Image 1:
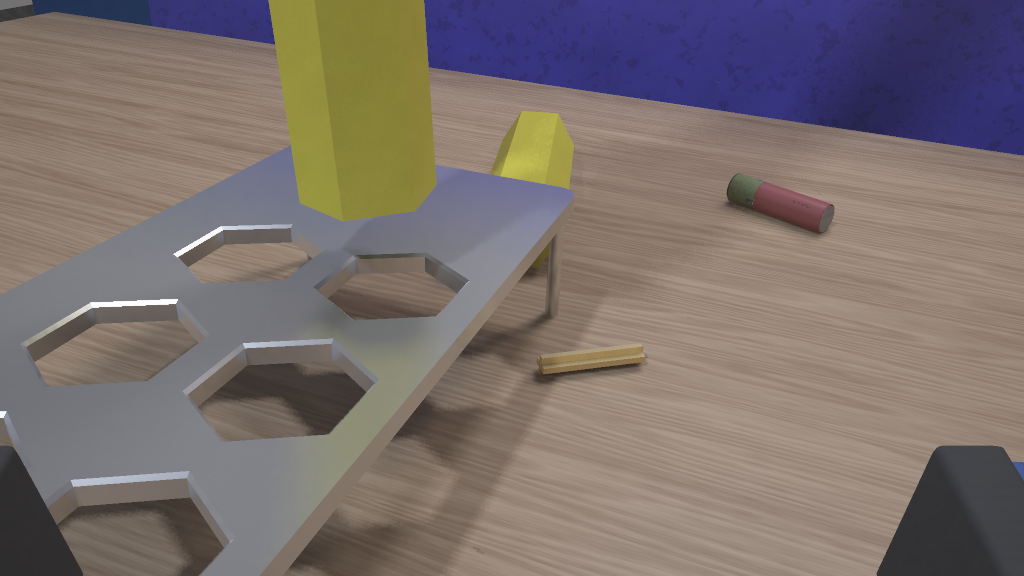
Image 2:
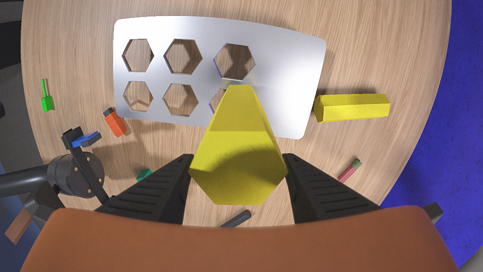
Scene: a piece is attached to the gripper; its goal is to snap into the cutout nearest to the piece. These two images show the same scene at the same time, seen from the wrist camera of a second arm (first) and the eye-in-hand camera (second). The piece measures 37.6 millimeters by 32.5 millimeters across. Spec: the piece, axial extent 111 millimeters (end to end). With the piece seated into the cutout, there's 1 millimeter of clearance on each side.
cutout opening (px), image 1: (392, 283)
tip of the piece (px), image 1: (369, 193)
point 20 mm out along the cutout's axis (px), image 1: (390, 216)
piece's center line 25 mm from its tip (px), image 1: (359, 103)
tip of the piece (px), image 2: (240, 102)
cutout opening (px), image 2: (228, 106)
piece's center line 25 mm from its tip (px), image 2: (239, 109)
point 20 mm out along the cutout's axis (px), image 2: (227, 112)
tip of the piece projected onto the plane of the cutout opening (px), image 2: (240, 96)
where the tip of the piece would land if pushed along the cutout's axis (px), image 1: (372, 259)

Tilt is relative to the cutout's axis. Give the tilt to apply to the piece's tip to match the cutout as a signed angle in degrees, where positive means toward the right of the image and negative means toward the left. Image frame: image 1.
-4°

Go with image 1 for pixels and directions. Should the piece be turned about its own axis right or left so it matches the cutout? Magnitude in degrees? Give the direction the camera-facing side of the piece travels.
8 degrees left

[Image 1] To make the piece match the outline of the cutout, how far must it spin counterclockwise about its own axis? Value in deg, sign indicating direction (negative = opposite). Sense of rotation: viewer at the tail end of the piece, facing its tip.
-8

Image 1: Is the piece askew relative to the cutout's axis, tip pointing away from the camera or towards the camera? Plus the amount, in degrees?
1 degree towards

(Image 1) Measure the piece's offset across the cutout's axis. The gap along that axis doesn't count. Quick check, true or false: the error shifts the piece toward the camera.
False

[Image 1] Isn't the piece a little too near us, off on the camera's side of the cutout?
No

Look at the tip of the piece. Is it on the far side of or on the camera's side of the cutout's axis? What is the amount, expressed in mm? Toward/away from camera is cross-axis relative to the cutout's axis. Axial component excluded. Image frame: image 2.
11.4 mm to the camera's side

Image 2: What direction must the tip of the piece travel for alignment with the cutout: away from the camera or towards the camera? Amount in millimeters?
11.4 mm away
